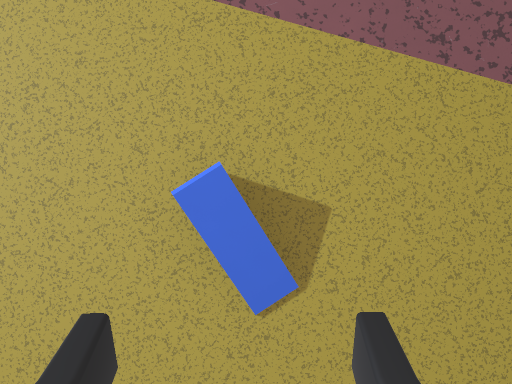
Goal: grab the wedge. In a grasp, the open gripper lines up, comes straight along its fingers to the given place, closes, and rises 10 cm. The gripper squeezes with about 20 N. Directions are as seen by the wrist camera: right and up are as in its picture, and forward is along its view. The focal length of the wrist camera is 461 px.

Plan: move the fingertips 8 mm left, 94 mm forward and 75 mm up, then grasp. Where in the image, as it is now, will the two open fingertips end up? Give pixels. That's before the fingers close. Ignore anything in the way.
(154, 142) and (301, 141)

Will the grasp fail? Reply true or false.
true
